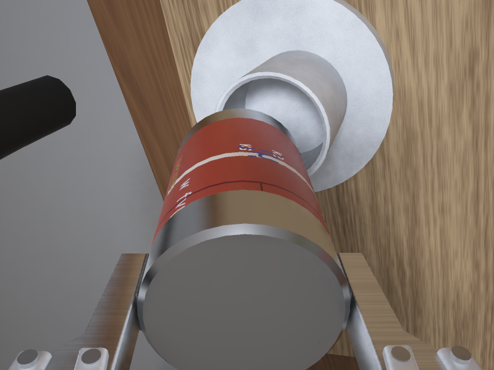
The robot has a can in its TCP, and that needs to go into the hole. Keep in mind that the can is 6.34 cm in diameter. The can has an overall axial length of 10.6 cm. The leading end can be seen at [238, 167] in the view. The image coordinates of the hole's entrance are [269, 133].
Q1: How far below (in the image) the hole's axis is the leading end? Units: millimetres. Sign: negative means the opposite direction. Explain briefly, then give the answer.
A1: Leading end at [238, 167], hole at [269, 133]
Gap along the axis ≈ 46.3 mm
Pushed straight in, it lands at [265, 136]
Its miss has a component of 3.6 px toward the bottom of the picture
Scale that way ≈ 1.57 px/mm
Offset = 3.6 / 1.57 = 2.3 mm
Final answer: +2.3
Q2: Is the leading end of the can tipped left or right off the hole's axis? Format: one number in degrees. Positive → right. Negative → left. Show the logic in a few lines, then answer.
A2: Leading end at [238, 167]
50 mm back along its center line: [240, 218]
If it were straight, that would be at [196, 215]
The difference has a component of 41.4 px right
At about 2.28 px/mm, that's 41.4 / 2.28 = 18.2 mm
Its back end leans asin(18.2 / 50) = 21° that way, so its leading end points left
Final answer: -21
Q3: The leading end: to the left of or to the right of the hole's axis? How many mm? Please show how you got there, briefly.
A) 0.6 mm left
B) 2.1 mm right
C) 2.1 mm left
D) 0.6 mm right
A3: Leading end at [238, 167], hole at [269, 133]
Gap along the axis ≈ 46.3 mm
Pushed straight in, it lands at [265, 136]
Its miss has a component of 3.4 px left
Scale that way ≈ 1.61 px/mm
Offset = 3.4 / 1.61 = 2.1 mm
Final answer: C
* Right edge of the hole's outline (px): [322, 140]
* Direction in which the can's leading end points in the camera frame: [-0.02, -0.46, 0.89]
